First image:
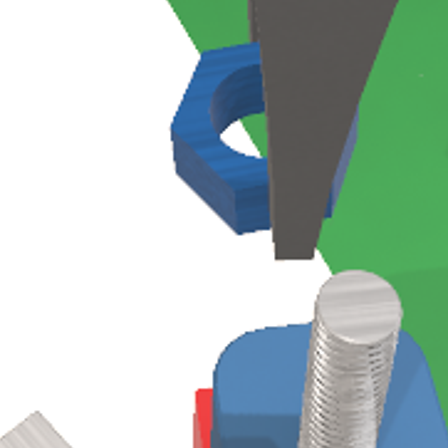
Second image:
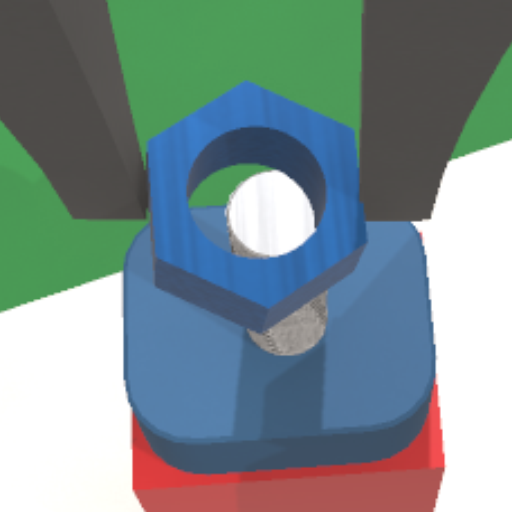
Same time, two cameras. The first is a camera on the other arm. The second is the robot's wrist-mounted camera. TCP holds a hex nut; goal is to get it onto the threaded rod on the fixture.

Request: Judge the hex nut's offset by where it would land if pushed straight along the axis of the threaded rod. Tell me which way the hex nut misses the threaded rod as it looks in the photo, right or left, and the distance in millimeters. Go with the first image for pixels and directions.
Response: Left, 14 millimeters

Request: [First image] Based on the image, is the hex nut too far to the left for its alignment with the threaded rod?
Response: Yes

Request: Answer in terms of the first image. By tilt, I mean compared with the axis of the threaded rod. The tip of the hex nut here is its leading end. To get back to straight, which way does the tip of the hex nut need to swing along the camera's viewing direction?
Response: Toward the camera

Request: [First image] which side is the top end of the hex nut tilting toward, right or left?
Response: left

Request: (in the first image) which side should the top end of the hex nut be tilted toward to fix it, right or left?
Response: right

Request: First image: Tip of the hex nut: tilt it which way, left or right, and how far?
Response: 2° to the left
